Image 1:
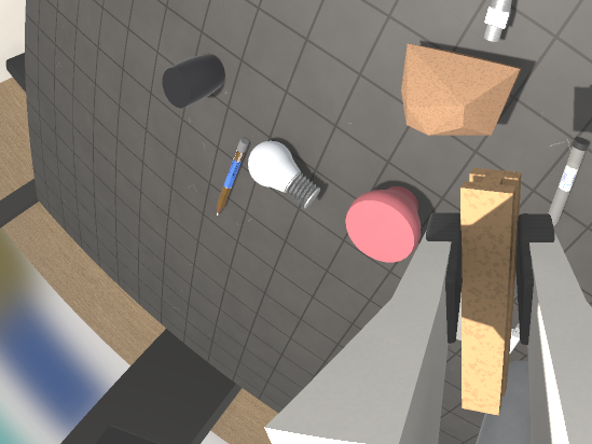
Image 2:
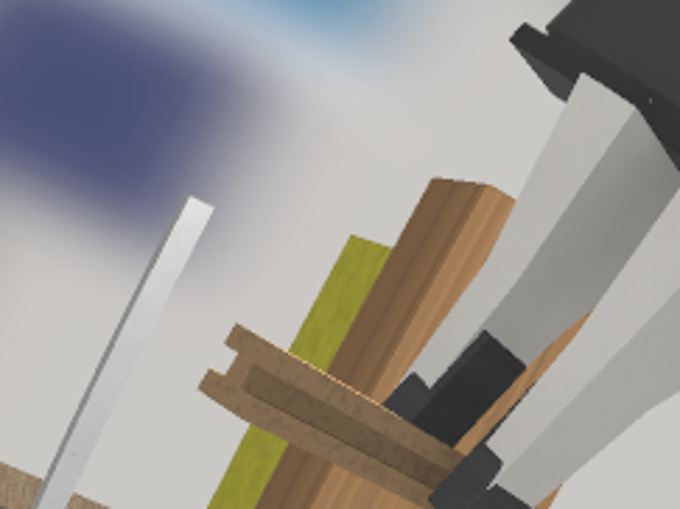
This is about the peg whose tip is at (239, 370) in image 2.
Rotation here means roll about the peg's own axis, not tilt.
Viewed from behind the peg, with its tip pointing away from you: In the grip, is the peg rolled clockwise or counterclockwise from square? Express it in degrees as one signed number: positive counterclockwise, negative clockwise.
-12
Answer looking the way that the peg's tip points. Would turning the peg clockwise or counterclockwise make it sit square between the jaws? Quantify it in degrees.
12° counterclockwise
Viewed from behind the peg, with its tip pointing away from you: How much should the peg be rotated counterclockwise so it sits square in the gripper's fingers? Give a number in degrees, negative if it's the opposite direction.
+12
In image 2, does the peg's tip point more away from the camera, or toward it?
toward
